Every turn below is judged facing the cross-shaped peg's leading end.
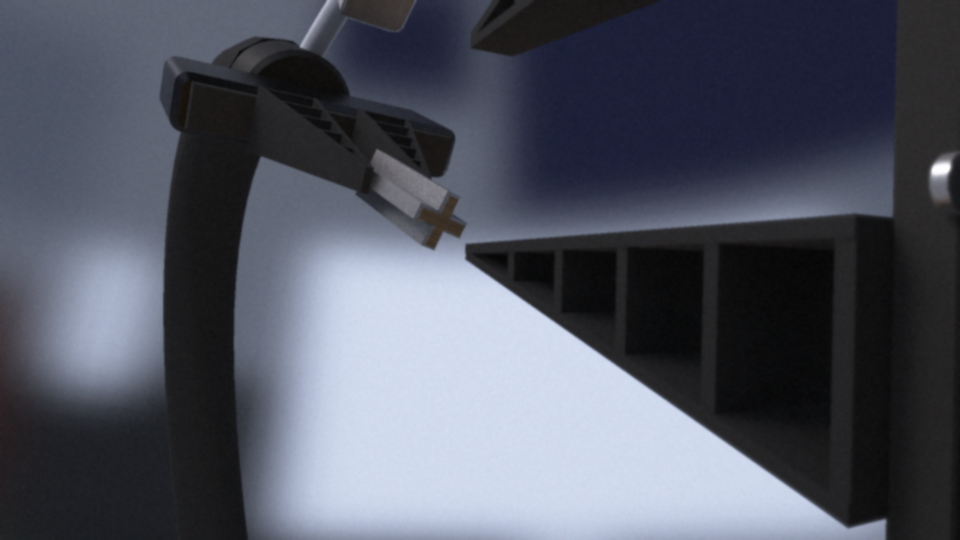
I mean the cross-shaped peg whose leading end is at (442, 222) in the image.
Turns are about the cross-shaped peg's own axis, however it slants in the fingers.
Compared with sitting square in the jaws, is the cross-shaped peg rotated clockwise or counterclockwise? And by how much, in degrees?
Clockwise, 14°

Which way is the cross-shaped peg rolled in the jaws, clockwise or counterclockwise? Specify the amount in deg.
Clockwise, 14°
